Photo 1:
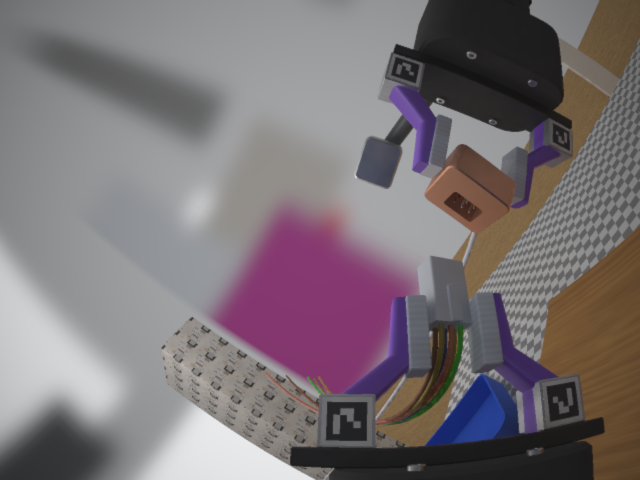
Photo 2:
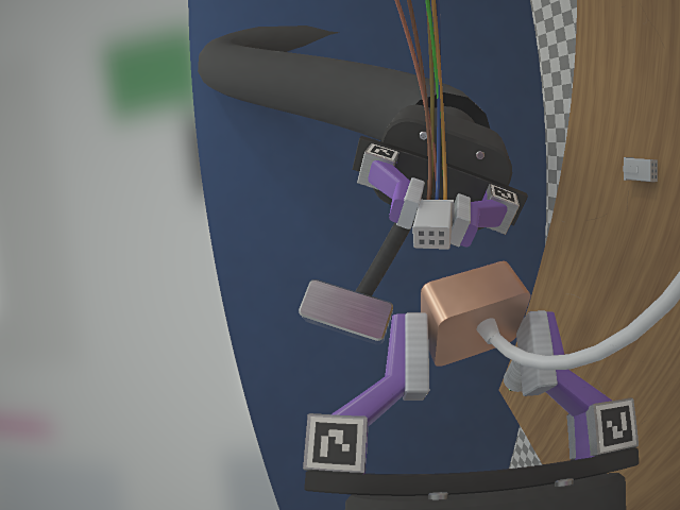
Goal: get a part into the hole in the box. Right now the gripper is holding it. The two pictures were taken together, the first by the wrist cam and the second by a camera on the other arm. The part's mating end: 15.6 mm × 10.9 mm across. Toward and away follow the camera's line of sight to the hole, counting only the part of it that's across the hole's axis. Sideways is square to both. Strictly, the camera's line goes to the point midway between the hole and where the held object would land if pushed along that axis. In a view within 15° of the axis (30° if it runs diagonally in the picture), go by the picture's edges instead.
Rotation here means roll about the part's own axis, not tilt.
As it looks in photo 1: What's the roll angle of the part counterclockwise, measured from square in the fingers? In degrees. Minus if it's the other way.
-20
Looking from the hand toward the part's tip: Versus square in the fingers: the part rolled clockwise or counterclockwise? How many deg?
clockwise, 20°
